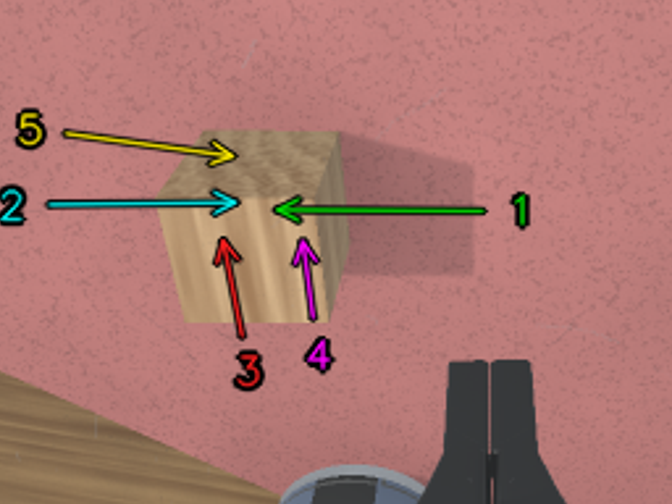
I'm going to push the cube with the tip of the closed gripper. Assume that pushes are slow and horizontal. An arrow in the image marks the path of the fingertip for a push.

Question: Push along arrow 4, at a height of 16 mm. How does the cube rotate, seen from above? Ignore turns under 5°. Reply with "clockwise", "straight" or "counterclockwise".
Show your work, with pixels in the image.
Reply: The push goes from [313, 318] to [302, 241].
In the image, it goes mostly up.
The center of mass is at [264, 223]. Projected to the push's height, it's at [267, 217].
The push's line passes right of the center of mass.
Pushing up, right of the center of mass, turns it counterclockwise.
Answer: counterclockwise
